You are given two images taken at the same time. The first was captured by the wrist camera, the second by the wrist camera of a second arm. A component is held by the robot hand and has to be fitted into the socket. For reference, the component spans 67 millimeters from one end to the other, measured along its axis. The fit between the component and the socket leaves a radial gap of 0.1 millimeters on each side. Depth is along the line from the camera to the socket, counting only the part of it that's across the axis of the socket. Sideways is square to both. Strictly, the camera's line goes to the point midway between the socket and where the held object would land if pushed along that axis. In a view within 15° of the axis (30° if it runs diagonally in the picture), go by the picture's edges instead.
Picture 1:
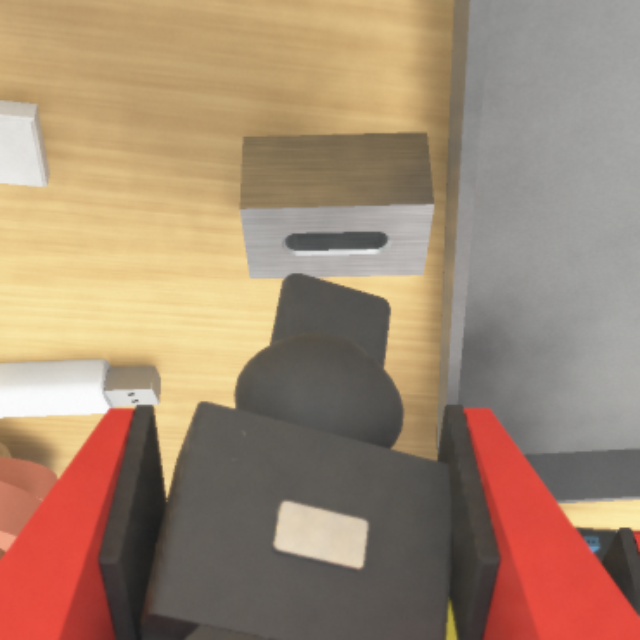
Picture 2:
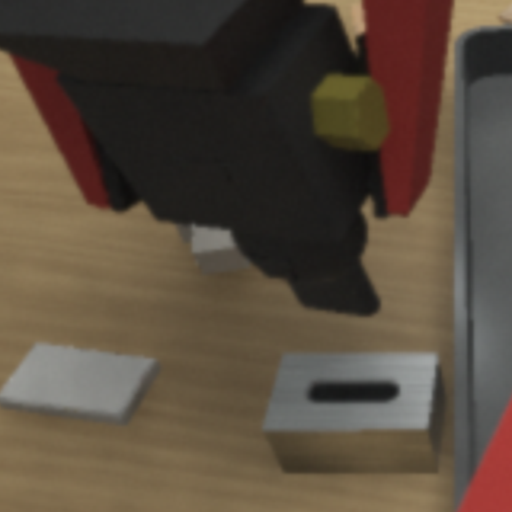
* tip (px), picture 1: (337, 292)
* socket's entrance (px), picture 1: (336, 243)
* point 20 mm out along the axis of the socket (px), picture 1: (339, 342)
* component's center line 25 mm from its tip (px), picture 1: (314, 438)
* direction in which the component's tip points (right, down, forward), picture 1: [0.15, -0.88, 0.46]
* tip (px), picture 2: (341, 304)
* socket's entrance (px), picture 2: (352, 390)
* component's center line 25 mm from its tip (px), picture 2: (286, 204)
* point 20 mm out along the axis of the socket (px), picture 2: (329, 324)
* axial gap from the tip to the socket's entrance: 16 mm
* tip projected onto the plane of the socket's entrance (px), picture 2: (358, 358)
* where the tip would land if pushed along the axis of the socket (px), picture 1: (335, 210)
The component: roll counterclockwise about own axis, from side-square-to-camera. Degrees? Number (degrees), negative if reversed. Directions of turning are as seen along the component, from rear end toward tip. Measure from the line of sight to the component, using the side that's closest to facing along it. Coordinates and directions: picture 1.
-13
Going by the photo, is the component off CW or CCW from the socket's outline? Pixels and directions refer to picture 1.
It's off 18° CW.
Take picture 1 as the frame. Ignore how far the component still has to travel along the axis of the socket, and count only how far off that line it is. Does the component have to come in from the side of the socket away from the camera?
No
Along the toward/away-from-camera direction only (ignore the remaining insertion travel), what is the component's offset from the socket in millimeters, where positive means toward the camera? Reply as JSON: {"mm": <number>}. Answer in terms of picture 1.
{"mm": 8}
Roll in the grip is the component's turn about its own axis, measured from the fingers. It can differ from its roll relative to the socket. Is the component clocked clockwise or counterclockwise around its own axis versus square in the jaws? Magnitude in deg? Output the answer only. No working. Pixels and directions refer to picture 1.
16° clockwise
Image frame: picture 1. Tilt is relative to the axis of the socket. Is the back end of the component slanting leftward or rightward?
It slants leftward.
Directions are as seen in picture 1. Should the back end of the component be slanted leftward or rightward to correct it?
It should be slanted rightward.
